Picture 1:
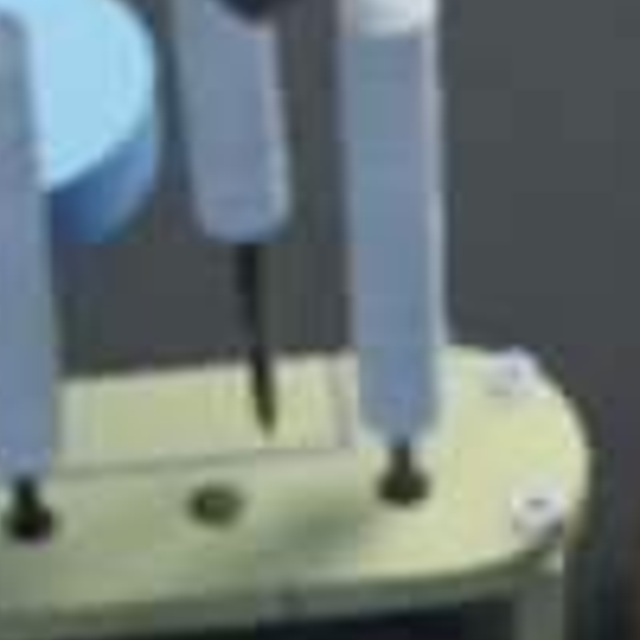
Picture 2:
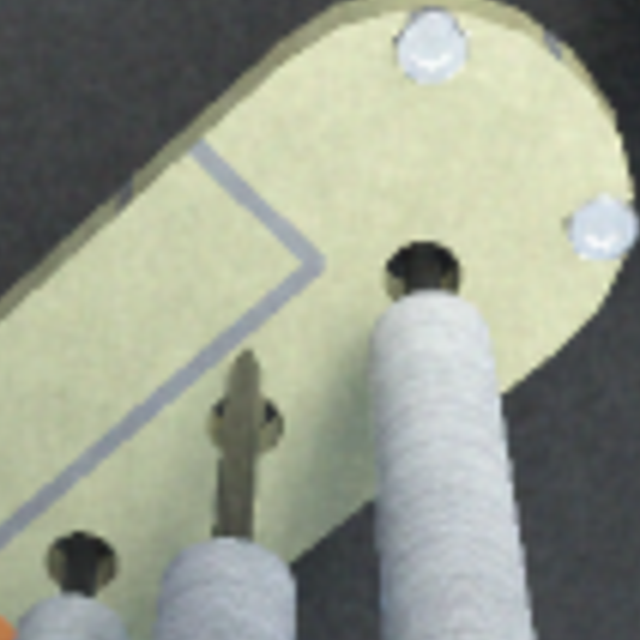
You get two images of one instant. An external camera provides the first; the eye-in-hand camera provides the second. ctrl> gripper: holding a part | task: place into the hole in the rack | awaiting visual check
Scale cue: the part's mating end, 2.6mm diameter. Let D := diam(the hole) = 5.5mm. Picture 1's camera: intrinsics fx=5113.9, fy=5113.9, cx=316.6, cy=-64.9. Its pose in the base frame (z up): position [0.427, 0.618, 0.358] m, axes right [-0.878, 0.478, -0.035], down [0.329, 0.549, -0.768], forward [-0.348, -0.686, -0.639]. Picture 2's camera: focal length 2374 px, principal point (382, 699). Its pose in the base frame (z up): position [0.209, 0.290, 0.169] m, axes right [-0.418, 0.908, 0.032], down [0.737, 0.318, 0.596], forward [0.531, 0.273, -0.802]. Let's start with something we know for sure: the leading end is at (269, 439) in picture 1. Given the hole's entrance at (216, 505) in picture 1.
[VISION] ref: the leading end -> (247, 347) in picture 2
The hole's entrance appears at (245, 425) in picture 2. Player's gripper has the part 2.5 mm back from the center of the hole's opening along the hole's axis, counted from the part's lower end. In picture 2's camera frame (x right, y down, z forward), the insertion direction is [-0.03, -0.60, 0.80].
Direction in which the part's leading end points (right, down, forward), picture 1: [0.07, 0.76, 0.64]
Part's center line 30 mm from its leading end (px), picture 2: (227, 601)
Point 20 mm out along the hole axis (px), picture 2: (241, 579)
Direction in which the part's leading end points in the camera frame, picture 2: [0.00, -0.62, 0.78]
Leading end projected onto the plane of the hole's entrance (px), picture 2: (248, 331)
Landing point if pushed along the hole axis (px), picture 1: (270, 458)
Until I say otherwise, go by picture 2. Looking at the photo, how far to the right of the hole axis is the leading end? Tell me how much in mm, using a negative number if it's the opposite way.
0
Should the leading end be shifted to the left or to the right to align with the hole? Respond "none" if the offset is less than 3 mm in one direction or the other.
none
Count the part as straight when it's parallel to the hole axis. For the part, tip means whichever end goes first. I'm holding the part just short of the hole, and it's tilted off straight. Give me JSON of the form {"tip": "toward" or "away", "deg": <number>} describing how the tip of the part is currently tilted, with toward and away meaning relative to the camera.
{"tip": "toward", "deg": 2}
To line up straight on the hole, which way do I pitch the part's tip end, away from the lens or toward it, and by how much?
Away from the lens, 2°
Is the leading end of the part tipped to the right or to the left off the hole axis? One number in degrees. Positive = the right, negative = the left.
1
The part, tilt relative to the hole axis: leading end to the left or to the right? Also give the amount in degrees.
Right, 1°
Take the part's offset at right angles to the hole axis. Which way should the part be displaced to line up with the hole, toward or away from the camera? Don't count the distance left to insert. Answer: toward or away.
away
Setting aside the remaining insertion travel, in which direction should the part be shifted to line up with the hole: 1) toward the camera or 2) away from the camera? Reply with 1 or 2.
2
